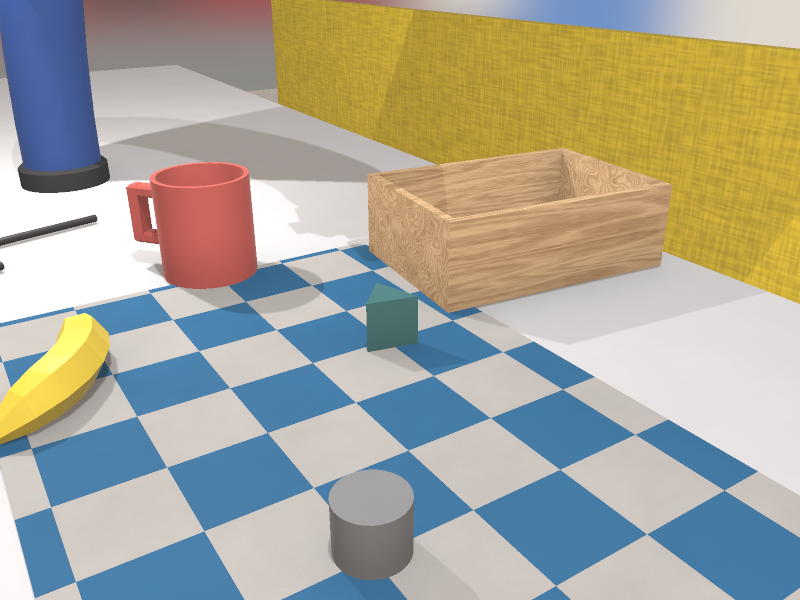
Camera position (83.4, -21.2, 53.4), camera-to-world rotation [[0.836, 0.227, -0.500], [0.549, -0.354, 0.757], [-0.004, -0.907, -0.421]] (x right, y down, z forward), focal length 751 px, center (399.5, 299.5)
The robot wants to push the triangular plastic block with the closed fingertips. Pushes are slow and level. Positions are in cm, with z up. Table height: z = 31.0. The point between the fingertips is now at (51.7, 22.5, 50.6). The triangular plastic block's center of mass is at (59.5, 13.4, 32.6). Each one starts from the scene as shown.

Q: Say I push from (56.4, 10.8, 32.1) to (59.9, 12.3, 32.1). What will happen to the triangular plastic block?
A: It slides, and turns counterclockwise by about 35° (seen from above).

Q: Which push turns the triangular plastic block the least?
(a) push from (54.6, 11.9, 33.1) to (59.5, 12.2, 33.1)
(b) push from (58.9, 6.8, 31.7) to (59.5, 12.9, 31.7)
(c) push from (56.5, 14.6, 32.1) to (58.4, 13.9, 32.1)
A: (b)

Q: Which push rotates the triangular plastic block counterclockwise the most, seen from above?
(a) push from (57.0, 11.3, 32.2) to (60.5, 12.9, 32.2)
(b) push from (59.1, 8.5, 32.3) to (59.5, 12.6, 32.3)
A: (a)
